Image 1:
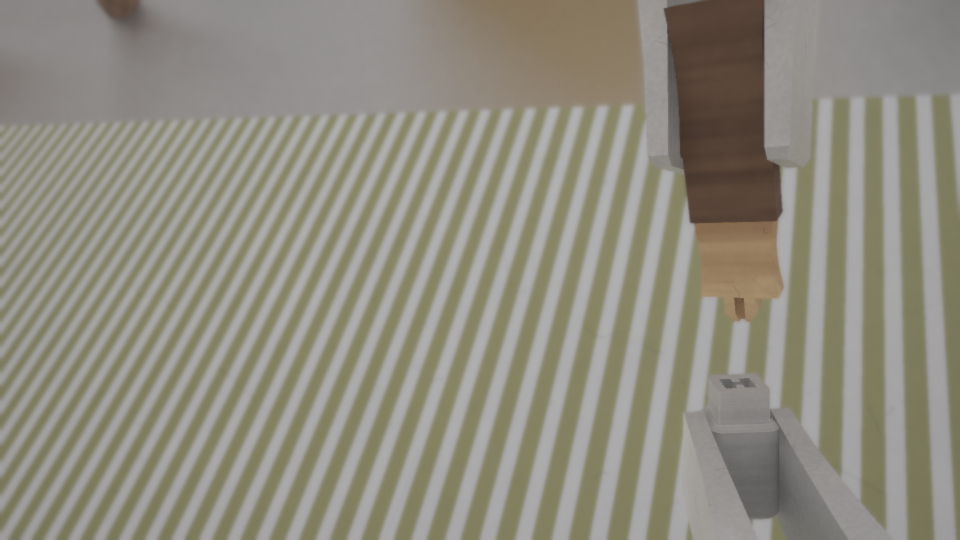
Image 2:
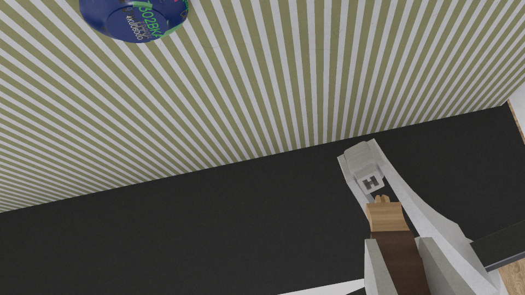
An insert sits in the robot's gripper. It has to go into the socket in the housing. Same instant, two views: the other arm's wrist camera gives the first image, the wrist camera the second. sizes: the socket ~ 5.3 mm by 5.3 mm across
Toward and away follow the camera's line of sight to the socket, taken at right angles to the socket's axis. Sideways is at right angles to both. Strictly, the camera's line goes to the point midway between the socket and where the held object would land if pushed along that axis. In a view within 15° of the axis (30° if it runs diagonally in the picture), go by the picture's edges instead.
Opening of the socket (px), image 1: (737,382)
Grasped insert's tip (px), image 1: (744,318)
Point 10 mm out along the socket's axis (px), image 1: (737,328)
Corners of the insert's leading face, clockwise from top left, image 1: (737,314), (755,315), (751,322), (733,321)
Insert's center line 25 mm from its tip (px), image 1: (732,180)
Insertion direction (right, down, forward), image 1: [0.07, 0.98, 0.19]
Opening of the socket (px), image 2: (370,183)
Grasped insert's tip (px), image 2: (380,197)
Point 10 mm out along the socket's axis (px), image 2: (376,197)
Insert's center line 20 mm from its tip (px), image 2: (391,238)
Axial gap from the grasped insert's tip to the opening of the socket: 11.6 mm
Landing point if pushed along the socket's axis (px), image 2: (373,180)
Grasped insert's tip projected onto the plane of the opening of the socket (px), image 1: (744,380)
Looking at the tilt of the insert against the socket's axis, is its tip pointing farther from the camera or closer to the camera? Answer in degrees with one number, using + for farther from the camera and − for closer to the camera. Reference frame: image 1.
9
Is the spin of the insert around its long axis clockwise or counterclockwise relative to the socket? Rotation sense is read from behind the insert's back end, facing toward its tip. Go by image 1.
Clockwise
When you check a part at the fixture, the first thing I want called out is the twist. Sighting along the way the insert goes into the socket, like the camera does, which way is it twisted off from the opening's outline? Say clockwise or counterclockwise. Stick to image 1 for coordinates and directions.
clockwise
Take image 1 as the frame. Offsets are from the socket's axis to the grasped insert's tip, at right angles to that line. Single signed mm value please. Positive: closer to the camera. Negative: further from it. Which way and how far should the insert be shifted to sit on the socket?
0.8
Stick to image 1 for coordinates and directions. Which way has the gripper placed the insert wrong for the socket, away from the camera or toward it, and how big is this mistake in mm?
Away from the camera, 0.8 mm.
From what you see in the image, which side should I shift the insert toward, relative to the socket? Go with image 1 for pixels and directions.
The left
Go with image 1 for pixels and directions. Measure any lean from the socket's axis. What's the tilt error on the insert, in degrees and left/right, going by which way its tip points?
4° right
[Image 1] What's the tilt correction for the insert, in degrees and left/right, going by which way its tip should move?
4° left
